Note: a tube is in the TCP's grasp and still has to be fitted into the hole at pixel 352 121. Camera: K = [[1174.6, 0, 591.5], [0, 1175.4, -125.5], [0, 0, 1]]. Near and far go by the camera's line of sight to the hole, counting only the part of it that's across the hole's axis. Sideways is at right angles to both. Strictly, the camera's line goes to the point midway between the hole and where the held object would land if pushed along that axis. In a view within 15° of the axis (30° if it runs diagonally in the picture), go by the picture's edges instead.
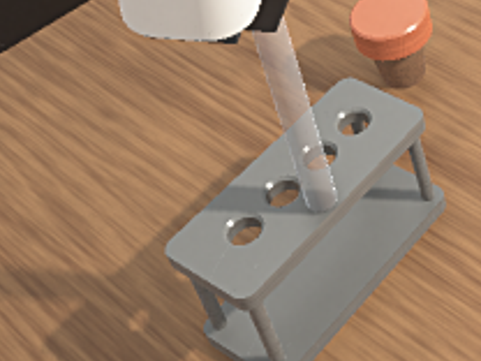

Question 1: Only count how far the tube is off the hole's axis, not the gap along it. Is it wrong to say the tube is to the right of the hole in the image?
Yes
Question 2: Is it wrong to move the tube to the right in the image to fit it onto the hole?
No
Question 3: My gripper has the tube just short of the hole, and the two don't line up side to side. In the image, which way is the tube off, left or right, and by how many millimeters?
Left, 17.9 mm
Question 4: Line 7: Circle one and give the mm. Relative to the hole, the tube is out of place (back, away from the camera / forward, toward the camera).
Forward, toward the camera, 31.1 mm
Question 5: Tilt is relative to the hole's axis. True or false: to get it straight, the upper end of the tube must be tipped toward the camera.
True
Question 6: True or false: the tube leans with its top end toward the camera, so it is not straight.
False
